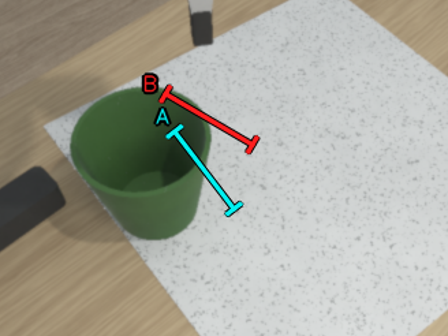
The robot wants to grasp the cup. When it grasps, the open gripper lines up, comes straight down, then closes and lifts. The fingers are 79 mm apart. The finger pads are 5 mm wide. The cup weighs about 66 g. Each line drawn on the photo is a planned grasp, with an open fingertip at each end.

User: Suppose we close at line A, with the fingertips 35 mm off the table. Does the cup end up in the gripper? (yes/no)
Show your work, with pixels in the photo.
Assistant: Open fingertips: [174, 131] and [233, 208]
Way in: a finger hits the cup at [163, 91].
Answer: no
